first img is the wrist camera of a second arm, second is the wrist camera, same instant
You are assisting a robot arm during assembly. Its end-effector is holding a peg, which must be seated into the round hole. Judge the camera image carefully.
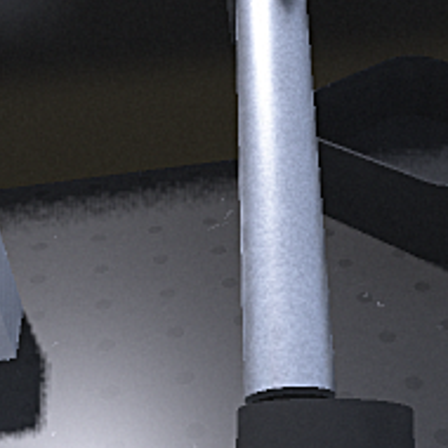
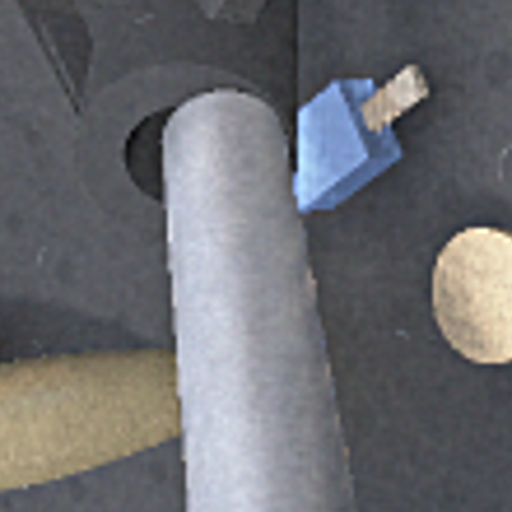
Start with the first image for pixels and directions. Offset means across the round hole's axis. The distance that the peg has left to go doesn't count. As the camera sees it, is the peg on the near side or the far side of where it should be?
the far side
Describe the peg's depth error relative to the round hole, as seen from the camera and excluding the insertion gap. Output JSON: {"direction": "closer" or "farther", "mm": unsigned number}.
{"direction": "farther", "mm": 2.4}
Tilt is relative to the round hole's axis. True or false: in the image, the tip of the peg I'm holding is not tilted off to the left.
True
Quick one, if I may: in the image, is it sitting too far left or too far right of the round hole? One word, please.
left
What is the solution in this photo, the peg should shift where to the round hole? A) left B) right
B
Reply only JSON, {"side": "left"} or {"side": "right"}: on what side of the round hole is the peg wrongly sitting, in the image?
{"side": "left"}
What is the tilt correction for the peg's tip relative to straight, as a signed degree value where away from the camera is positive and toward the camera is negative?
+5°
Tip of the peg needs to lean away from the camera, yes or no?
Yes
